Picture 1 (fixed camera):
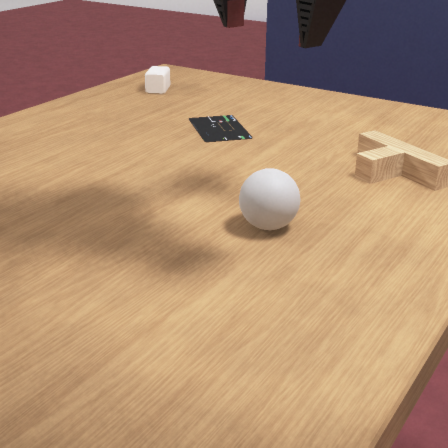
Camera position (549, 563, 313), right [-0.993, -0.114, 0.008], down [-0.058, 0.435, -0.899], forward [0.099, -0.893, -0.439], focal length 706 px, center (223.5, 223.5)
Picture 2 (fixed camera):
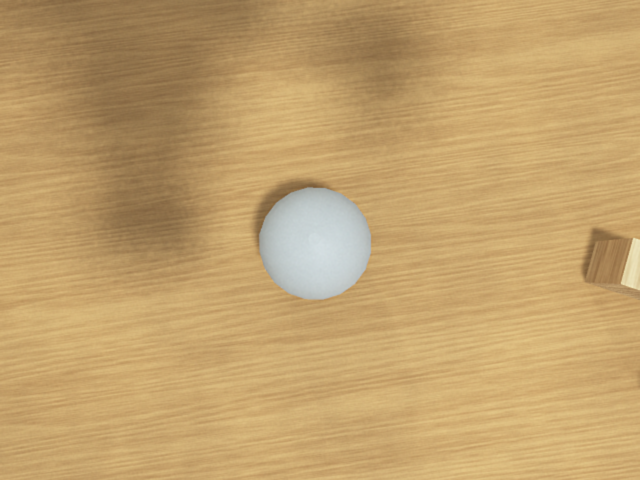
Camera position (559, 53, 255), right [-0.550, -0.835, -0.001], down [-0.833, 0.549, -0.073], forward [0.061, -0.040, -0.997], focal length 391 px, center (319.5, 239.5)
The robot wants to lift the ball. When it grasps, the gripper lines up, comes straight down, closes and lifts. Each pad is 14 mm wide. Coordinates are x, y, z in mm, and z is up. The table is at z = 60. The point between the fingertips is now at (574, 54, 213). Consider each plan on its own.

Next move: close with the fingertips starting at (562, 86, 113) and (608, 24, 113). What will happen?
The fingers miss it, and close on air.

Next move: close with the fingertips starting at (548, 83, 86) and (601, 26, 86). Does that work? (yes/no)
yes

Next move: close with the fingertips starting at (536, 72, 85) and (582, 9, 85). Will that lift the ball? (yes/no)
yes

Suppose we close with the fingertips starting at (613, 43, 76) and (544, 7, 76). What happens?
It slips out as the fingers close.

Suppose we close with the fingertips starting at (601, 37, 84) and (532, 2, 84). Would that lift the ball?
No

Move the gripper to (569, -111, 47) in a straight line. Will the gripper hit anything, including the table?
Yes.
